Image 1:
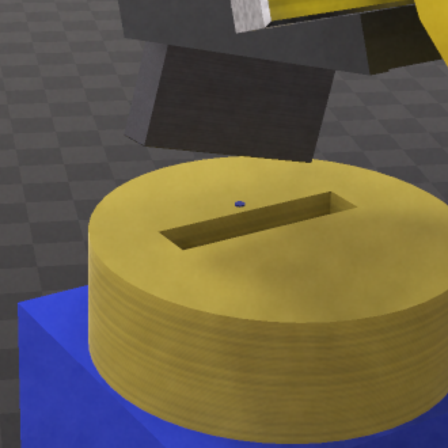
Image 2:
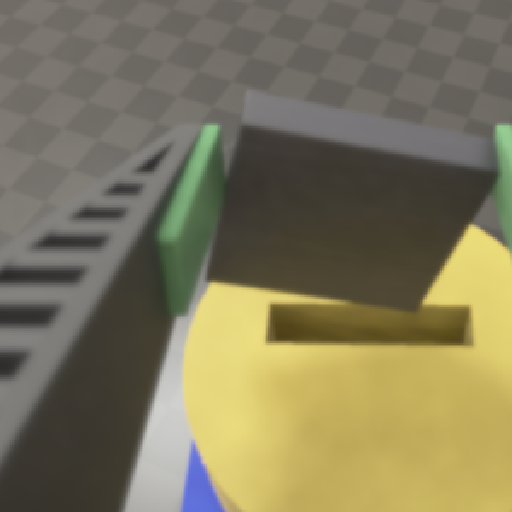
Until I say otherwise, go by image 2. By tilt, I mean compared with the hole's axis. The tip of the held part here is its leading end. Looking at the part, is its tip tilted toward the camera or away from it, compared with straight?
toward

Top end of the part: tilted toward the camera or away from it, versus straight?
Away

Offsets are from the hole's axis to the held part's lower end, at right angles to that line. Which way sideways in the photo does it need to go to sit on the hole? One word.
right

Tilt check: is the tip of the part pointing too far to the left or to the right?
left

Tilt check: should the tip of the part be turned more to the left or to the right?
right

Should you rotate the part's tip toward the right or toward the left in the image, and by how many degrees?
Toward the right, 16°
